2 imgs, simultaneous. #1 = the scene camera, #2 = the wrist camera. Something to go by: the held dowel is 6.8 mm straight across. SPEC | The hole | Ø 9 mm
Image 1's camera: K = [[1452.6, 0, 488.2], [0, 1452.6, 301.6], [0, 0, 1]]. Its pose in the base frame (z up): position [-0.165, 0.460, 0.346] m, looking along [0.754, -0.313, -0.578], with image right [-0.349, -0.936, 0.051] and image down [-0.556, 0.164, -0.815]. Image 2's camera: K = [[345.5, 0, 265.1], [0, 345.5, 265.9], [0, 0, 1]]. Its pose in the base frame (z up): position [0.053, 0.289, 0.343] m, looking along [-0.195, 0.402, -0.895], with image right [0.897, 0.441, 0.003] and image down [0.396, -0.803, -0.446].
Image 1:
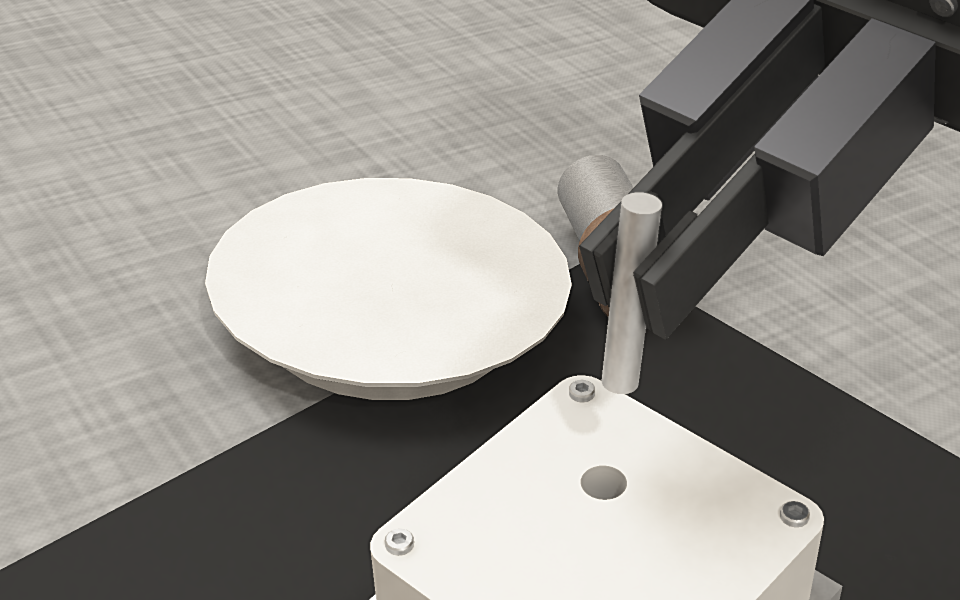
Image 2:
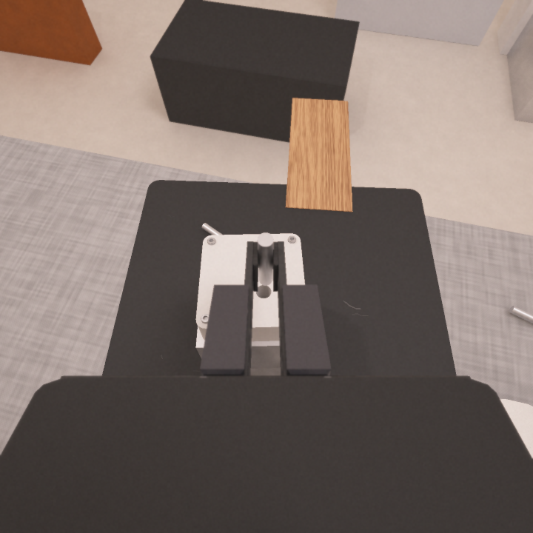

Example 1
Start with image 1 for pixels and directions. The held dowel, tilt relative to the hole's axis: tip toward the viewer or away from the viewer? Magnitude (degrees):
4 degrees toward

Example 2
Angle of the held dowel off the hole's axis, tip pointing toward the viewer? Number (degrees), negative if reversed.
4

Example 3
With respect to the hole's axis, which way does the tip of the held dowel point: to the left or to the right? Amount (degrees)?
3 degrees left

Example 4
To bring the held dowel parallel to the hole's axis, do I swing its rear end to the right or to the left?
left

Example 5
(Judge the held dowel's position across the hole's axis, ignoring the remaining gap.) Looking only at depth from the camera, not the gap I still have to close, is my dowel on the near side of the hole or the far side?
It's on the far side.

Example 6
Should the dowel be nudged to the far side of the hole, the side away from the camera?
No

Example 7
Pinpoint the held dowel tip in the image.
(619, 382)

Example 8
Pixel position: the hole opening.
(603, 482)

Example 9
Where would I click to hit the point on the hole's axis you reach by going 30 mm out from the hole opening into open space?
(608, 367)

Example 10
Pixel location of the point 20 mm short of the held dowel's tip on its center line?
(630, 294)

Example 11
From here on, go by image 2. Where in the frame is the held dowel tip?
(265, 279)

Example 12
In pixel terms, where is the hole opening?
(263, 291)

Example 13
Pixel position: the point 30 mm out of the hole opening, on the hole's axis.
(263, 263)

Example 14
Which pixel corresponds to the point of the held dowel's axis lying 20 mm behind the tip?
(265, 261)

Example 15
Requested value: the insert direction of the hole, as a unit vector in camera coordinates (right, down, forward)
[0.00, 0.54, 0.84]

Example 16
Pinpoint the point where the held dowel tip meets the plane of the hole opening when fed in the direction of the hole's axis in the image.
(265, 299)

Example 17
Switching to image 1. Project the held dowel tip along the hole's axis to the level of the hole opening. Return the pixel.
(615, 465)

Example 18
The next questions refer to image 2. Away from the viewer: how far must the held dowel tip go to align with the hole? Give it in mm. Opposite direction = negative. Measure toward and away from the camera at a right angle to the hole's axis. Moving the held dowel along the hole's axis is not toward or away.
5.0

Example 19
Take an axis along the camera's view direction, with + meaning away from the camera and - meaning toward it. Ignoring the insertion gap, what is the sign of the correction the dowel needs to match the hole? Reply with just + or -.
+

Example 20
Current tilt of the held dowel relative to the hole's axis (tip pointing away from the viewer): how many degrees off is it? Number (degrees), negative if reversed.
5

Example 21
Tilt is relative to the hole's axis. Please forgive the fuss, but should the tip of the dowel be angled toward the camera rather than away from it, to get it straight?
Yes
